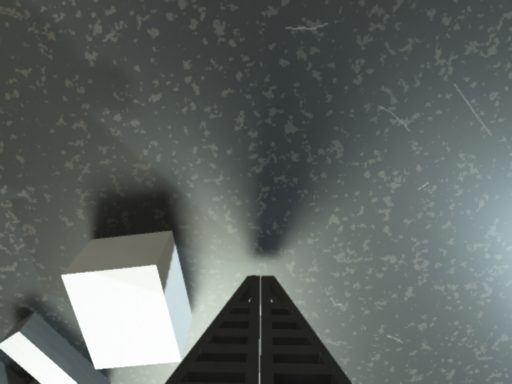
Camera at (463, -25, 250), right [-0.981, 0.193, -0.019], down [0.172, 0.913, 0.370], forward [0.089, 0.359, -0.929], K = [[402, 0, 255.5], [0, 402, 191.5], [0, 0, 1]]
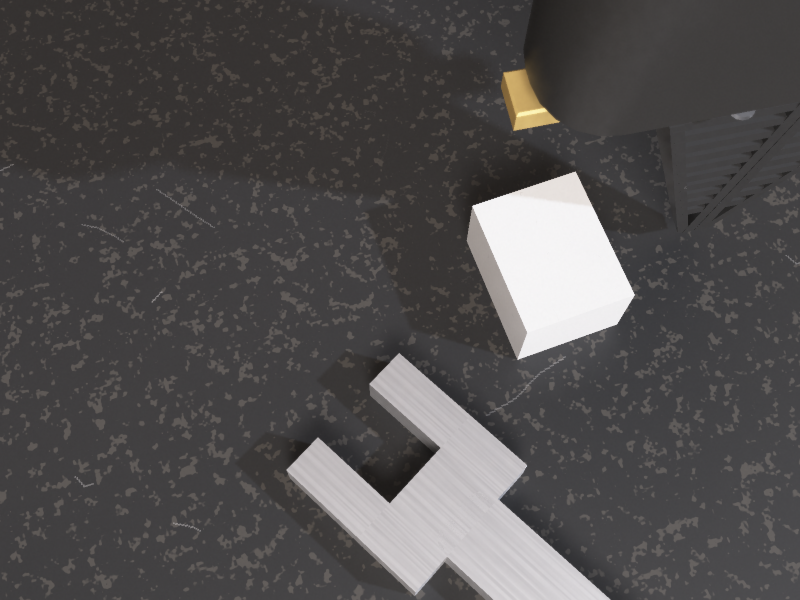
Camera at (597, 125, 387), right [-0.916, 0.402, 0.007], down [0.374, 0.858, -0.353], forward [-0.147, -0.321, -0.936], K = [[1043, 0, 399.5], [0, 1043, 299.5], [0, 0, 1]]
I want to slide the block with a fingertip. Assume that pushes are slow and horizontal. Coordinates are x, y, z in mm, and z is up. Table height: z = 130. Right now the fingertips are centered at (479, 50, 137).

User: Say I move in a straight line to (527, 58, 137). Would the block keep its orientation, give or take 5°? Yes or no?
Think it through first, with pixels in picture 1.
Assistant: The push goes from (260, 280) to (128, 320).
In picture 1, it goes mostly left.
The center of mass is at (134, 298). Projected to the push's height, it's at (137, 291).
The push's line passes below the center of mass.
Pushing left, below the center of mass, turns it clockwise.
Answer: No

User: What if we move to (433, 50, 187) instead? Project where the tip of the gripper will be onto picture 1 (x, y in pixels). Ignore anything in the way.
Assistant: (476, 383)

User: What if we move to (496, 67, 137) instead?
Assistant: (221, 329)
